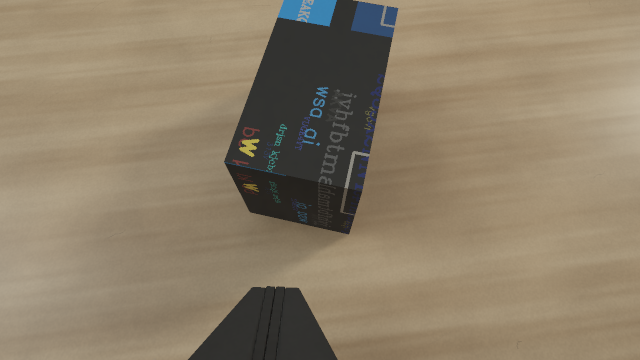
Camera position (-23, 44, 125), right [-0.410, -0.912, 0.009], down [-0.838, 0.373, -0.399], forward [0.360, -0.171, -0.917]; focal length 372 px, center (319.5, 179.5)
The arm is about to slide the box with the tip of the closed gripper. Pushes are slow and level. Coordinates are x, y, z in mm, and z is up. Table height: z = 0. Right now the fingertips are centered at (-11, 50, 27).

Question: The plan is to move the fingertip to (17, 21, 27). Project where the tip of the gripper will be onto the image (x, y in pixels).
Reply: (334, 169)

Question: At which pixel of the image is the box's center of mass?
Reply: (319, 116)

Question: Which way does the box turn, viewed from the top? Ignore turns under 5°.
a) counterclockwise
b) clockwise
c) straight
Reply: a
